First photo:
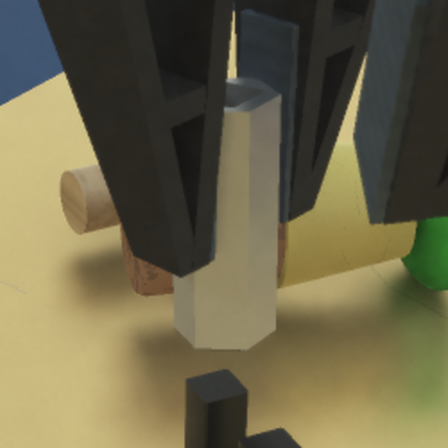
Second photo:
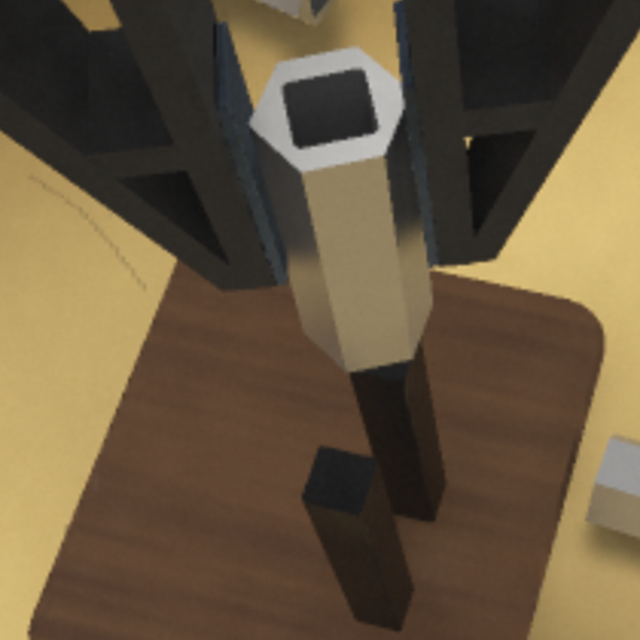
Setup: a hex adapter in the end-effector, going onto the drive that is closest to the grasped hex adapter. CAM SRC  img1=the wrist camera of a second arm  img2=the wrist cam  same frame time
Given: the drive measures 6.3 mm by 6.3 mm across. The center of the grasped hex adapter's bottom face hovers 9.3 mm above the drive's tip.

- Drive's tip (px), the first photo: (216, 385)
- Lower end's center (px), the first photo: (224, 330)
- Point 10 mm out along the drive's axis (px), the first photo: (218, 319)
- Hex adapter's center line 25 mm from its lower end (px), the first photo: (225, 143)
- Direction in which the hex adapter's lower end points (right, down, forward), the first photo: [0.06, 0.83, 0.55]
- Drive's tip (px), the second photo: (383, 349)
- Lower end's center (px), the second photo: (368, 319)
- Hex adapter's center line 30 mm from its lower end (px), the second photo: (331, 116)
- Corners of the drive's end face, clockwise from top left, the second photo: (363, 316), (421, 329), (404, 382), (345, 369)
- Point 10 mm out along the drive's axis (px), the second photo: (372, 301)
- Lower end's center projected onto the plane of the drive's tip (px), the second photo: (379, 362)
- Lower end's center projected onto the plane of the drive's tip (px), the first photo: (222, 391)
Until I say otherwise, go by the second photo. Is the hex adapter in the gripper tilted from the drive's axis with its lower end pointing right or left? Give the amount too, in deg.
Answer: Left, 2°
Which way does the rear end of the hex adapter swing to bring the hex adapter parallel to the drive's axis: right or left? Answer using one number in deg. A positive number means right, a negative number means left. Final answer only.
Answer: -2
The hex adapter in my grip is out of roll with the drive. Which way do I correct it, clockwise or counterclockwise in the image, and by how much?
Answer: Clockwise, by 29°.
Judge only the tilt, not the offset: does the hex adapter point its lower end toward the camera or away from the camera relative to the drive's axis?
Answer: Toward
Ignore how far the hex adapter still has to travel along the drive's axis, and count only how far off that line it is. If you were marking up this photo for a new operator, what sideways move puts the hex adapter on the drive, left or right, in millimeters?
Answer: Right, 1 mm
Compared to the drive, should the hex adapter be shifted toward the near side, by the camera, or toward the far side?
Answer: Toward the far side, 1 mm.
